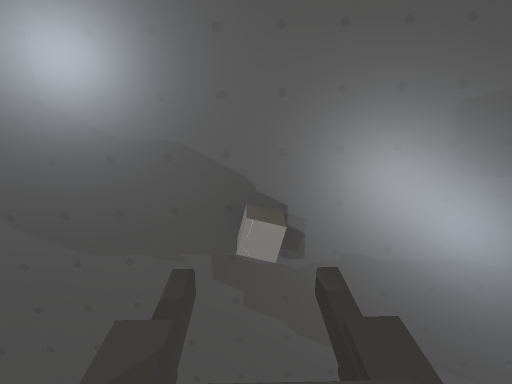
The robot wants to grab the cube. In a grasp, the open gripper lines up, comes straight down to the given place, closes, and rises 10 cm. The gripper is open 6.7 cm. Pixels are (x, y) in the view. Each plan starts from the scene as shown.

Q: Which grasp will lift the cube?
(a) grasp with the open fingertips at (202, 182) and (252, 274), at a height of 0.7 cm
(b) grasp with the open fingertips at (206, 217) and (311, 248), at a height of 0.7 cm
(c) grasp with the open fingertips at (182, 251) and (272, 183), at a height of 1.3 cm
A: (b)

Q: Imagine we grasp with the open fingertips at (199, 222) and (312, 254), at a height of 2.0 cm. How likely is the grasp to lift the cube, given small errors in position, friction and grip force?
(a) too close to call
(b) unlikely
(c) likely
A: a

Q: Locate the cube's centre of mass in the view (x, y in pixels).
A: (260, 232)

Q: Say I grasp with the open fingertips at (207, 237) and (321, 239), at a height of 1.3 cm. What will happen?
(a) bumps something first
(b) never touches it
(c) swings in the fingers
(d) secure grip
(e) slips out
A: d

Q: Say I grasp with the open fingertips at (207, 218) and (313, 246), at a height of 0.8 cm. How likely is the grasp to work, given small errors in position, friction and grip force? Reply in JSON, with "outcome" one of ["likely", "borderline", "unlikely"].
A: {"outcome": "likely"}

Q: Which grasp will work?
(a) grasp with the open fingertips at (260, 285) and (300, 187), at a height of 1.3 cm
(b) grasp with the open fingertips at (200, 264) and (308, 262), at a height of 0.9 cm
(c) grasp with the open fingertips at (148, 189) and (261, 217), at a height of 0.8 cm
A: (a)

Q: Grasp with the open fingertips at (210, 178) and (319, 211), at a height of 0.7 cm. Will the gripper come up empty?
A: Yes.
